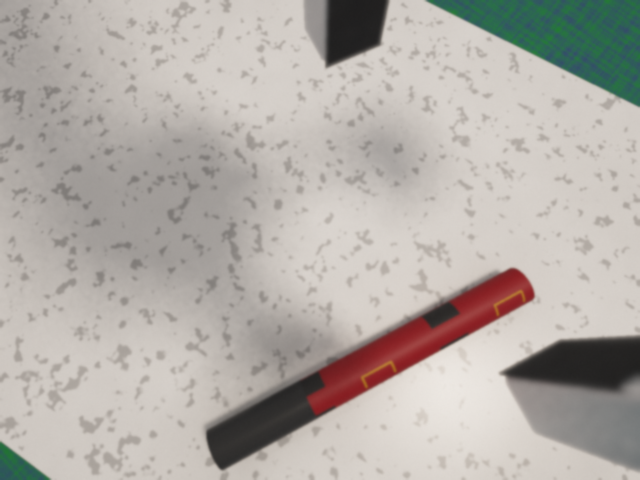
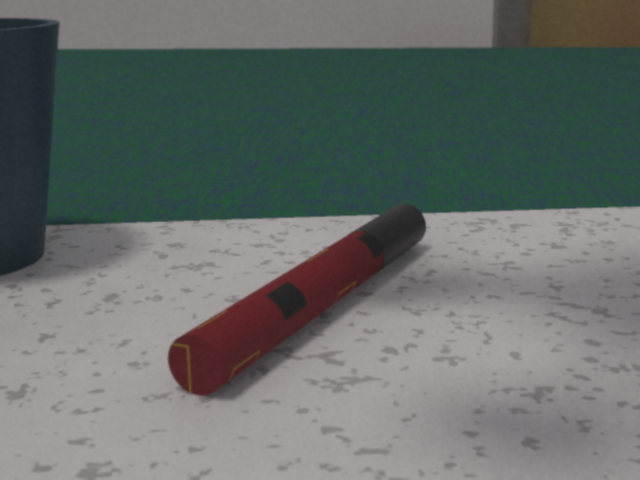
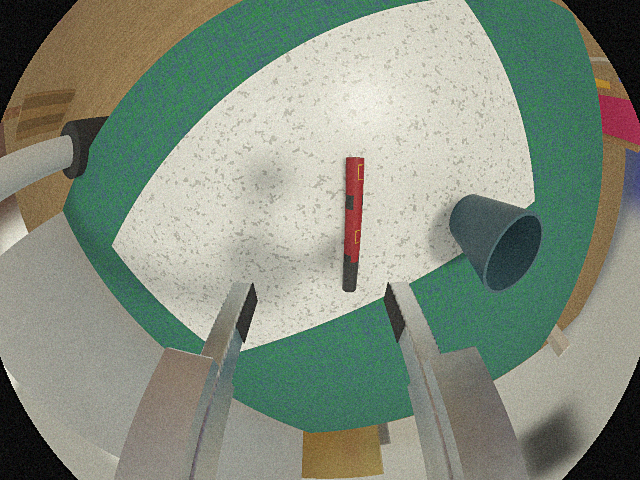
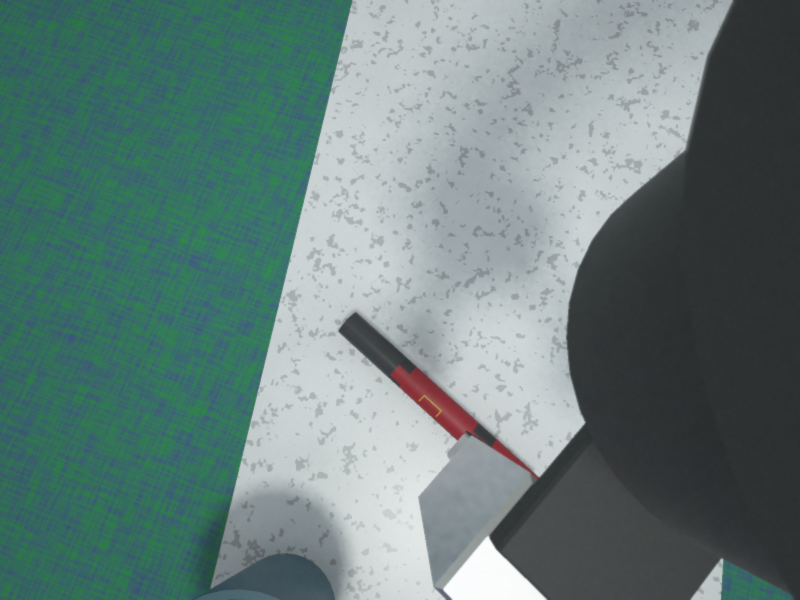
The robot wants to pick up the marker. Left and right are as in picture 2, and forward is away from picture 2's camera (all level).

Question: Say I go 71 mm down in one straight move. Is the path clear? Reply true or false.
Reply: true
